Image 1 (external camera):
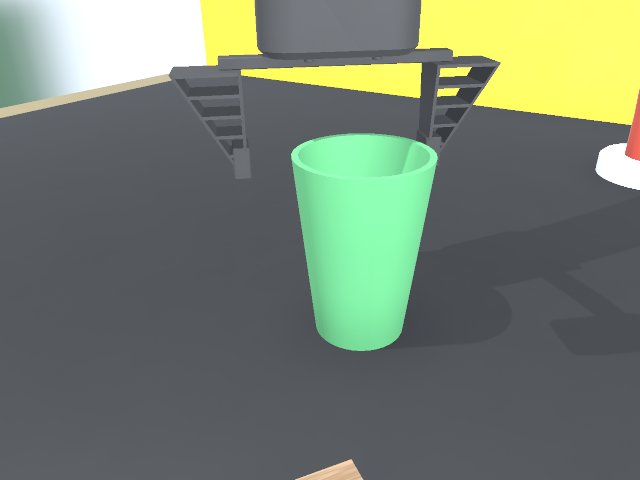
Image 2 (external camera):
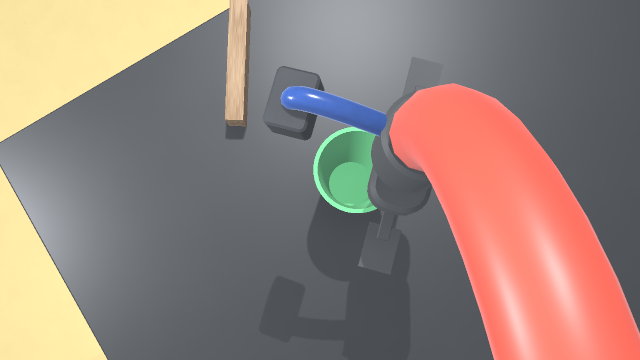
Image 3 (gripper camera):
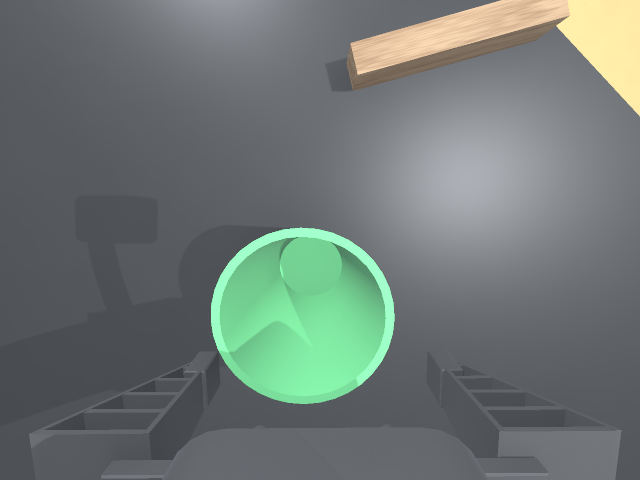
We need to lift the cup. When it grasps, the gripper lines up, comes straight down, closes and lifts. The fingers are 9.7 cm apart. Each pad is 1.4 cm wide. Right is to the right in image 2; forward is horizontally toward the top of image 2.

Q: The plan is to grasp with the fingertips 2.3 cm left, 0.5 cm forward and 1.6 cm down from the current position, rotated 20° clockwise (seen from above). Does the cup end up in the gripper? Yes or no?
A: Yes
